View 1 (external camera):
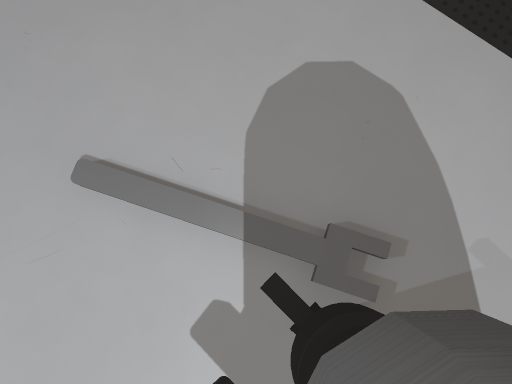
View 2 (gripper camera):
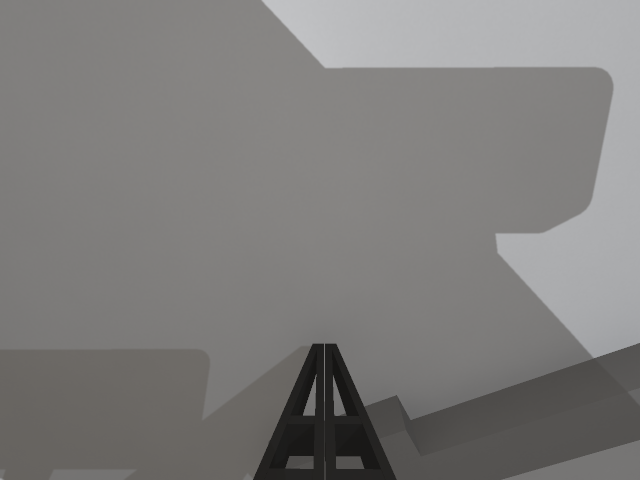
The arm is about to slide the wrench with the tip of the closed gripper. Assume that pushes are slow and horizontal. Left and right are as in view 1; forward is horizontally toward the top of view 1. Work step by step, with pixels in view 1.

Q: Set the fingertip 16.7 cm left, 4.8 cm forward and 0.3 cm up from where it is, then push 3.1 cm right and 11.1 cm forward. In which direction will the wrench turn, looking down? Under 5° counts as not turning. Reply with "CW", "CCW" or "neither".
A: Center of mass: [239, 224]
Path: [99, 260] to [146, 124]
Looking along the push, its line passes 9.7 cm left of the center of mass.
Pushing on the left turns it clockwise.
Answer: CW
